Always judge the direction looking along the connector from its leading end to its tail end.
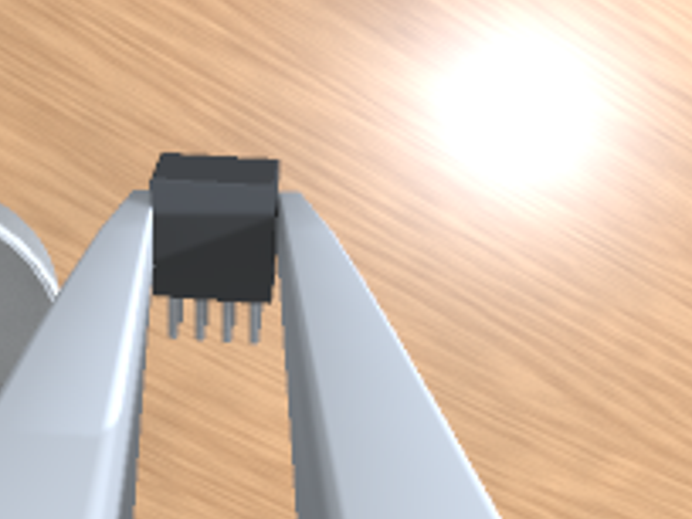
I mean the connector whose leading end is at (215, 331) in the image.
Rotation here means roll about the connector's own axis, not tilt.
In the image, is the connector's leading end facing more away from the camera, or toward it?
away
